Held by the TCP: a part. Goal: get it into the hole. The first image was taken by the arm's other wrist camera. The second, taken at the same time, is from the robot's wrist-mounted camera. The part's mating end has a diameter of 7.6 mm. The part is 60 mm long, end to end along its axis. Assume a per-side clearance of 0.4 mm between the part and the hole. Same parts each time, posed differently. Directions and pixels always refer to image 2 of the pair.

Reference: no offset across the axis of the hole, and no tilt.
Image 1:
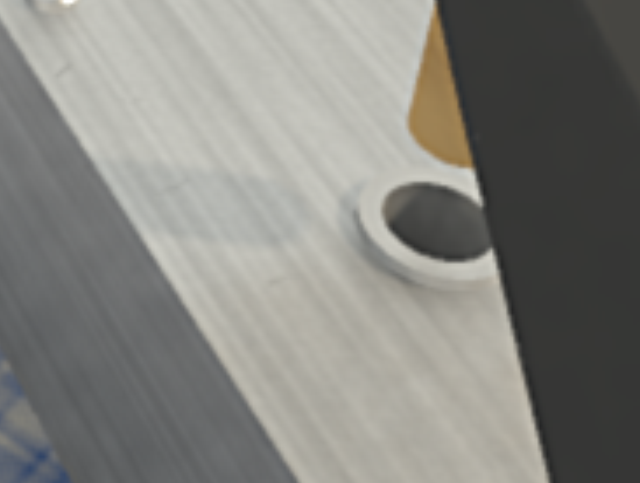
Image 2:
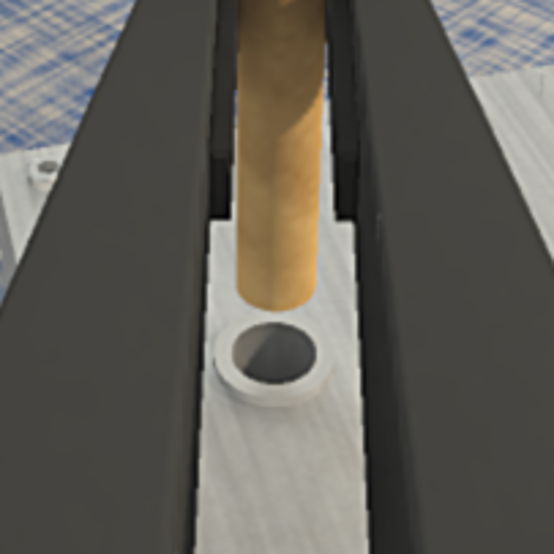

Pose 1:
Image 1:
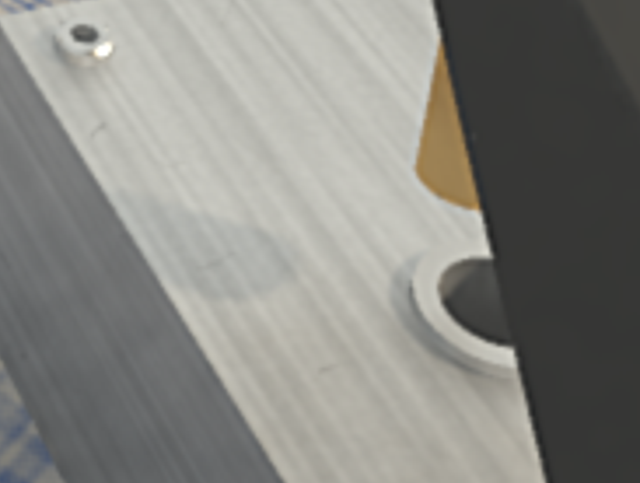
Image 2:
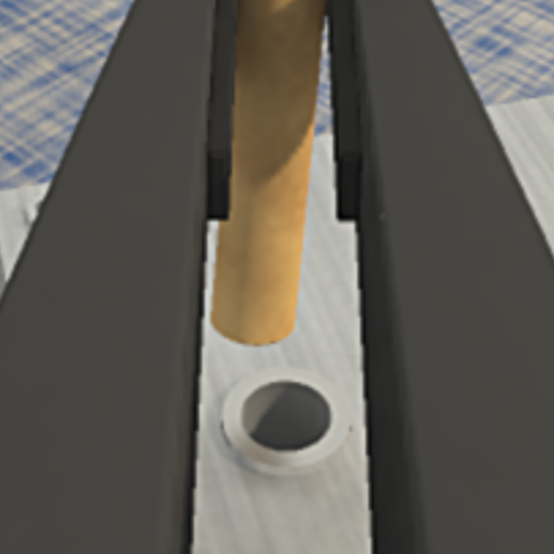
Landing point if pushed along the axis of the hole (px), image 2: (251, 398)

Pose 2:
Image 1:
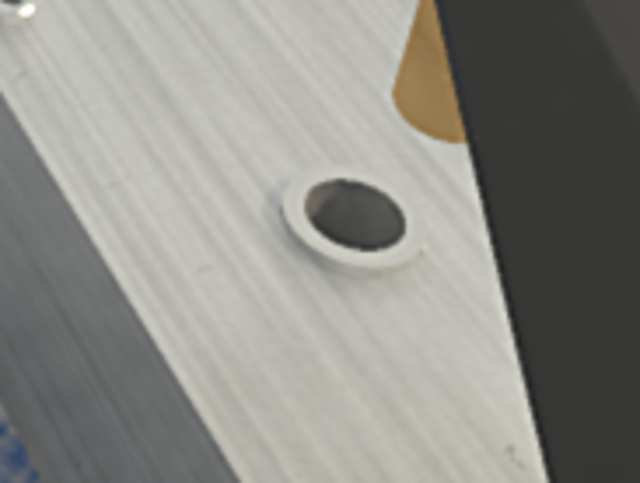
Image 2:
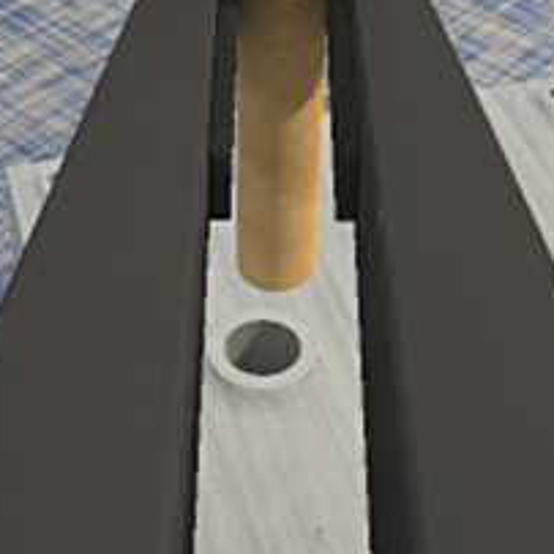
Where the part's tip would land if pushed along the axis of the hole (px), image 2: (271, 410)

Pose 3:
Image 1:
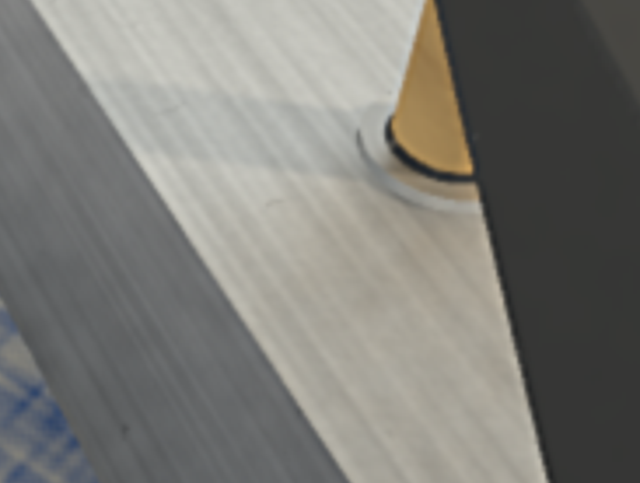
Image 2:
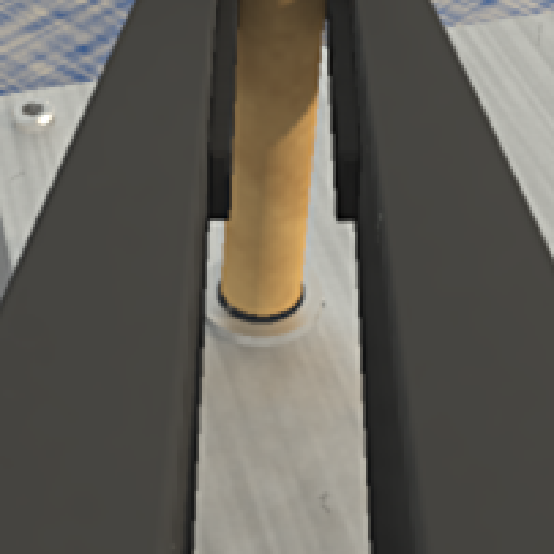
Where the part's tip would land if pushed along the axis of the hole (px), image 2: (260, 292)

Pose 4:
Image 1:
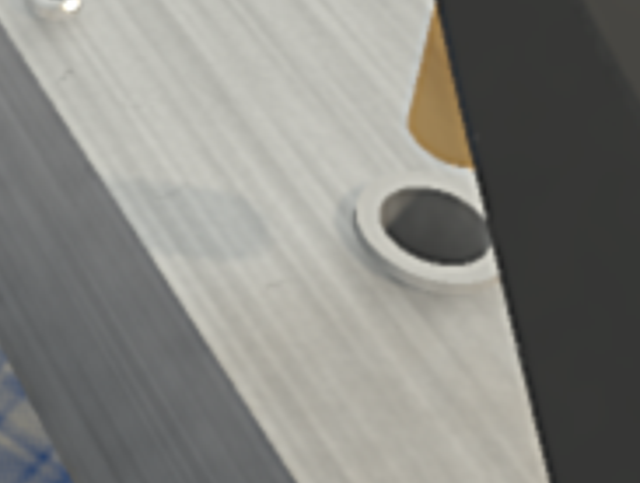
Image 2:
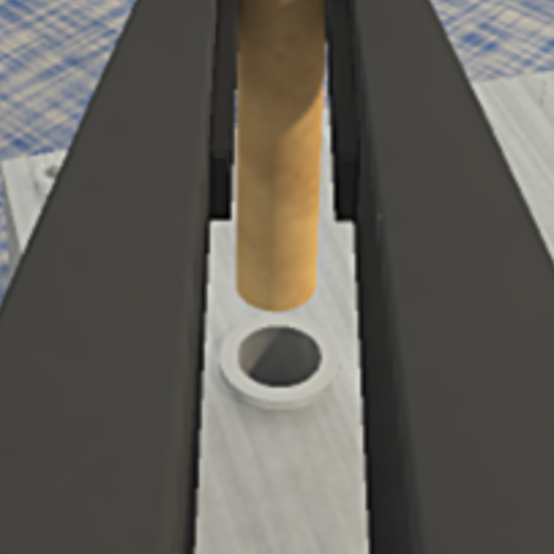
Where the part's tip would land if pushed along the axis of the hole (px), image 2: (273, 366)

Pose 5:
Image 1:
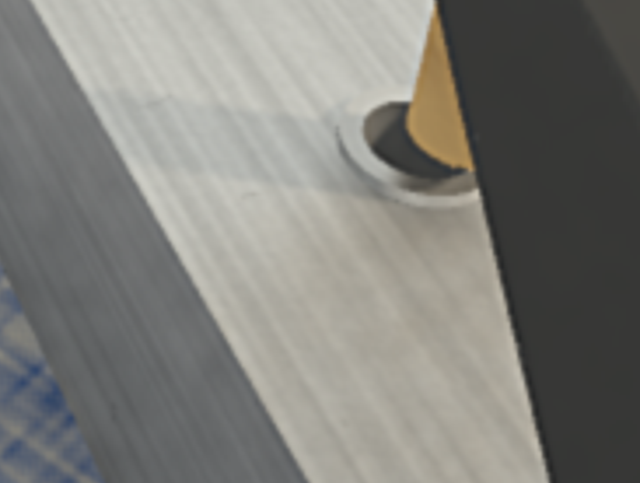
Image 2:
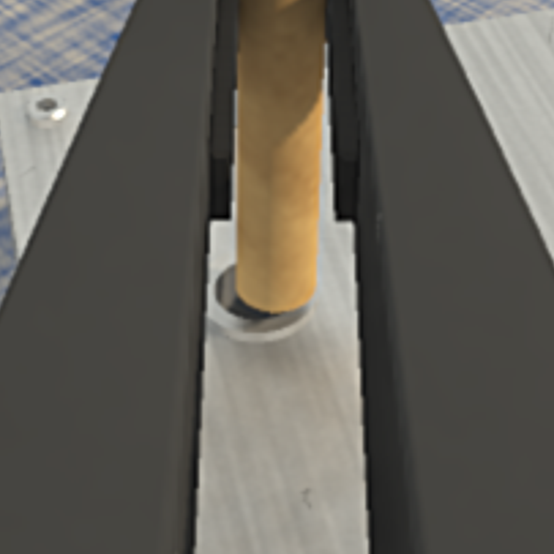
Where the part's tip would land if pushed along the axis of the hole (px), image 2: (276, 306)
